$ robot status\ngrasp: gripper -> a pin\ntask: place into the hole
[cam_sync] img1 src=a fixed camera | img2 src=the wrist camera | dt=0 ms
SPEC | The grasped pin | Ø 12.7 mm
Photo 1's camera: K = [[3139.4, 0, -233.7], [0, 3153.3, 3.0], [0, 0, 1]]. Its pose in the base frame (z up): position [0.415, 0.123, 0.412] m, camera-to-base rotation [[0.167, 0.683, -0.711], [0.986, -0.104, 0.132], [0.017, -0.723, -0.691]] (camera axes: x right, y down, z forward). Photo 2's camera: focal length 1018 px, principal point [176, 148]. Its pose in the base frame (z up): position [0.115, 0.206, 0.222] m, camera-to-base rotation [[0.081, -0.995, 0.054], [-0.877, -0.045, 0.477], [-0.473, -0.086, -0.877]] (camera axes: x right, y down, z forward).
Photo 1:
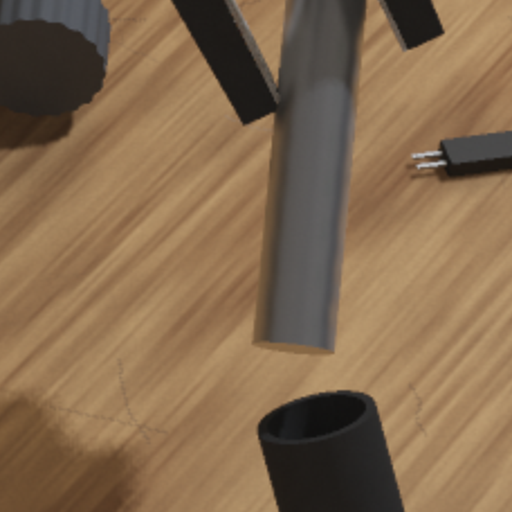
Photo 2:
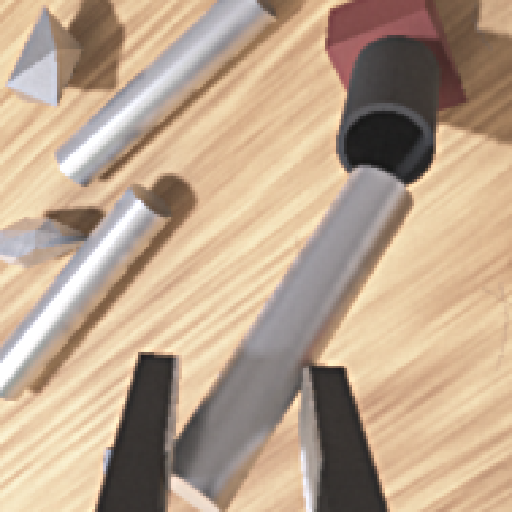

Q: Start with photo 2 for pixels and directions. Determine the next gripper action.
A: Tilt the pin's back end 21° right and 28° closer to the camera, pivoting on its tip. Shift the pin 3.3 mm closer to the camera. Then slide it straight in.
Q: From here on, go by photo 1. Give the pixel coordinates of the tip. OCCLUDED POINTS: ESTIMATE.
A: [293, 348]
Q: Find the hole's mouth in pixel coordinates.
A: [316, 416]
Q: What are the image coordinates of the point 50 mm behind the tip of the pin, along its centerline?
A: [323, 31]
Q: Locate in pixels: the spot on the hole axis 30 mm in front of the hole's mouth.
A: [267, 236]
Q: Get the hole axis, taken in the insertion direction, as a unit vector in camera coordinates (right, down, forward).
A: [0.28, 0.93, 0.21]
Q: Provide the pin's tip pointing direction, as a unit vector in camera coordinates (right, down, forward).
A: [-0.13, 0.97, -0.20]
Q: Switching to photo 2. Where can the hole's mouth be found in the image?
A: [385, 147]
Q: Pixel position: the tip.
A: [382, 190]
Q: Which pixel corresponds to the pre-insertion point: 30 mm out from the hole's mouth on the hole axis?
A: [372, 233]
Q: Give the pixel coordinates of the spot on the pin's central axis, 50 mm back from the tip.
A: [237, 417]
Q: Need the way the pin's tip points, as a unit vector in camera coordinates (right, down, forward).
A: [0.55, -0.72, 0.42]
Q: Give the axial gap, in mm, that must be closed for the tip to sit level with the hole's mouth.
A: 10.4 mm
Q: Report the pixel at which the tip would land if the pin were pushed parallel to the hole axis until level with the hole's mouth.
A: [386, 162]
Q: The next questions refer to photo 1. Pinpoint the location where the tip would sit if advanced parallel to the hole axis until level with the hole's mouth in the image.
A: [309, 410]
